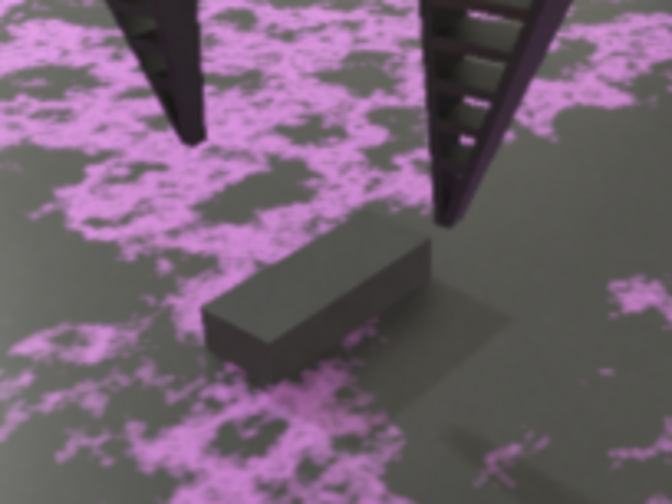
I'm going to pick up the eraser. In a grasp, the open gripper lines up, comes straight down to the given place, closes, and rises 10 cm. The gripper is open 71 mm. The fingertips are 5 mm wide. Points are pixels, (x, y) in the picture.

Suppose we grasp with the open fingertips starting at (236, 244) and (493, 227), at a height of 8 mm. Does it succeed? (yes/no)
no
